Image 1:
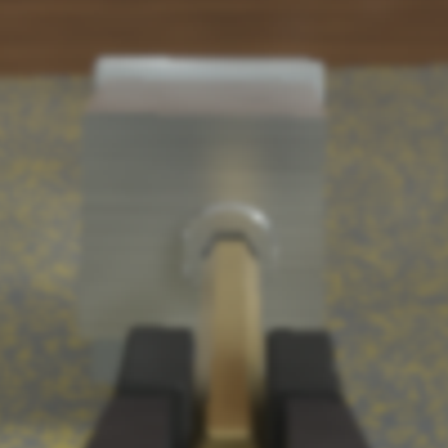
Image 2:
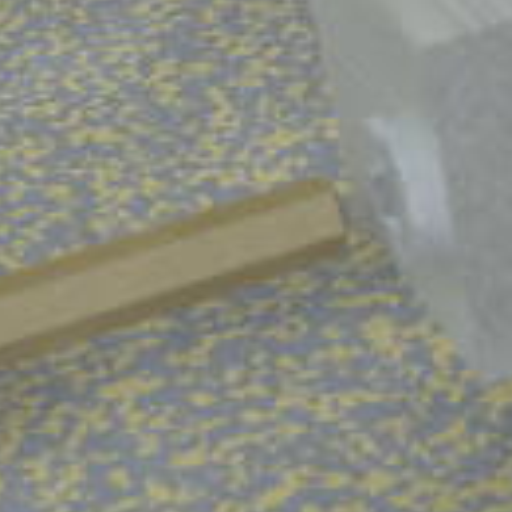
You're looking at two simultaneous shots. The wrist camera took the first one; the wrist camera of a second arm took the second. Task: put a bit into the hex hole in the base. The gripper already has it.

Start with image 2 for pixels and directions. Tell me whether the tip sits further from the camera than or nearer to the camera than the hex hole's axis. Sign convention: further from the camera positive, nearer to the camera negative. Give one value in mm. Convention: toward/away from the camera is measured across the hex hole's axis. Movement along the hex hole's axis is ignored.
0
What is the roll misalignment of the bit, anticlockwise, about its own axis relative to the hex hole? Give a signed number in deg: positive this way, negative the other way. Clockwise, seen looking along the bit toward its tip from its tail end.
0
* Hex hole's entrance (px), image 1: [229, 254]
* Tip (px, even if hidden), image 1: [230, 264]
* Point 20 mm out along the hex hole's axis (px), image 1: [227, 297]
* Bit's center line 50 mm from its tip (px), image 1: [228, 402]
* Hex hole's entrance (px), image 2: [385, 195]
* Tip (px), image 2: [338, 212]
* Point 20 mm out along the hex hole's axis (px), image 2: [174, 263]
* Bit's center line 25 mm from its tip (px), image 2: [69, 299]
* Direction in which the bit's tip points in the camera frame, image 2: [0.90, -0.29, 0.32]
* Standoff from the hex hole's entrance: 5 mm
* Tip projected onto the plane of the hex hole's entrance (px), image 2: [386, 196]
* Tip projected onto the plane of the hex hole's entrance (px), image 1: [230, 254]
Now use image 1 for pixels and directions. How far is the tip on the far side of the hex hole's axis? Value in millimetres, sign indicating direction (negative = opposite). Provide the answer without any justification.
0
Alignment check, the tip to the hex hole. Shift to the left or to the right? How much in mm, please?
0 mm
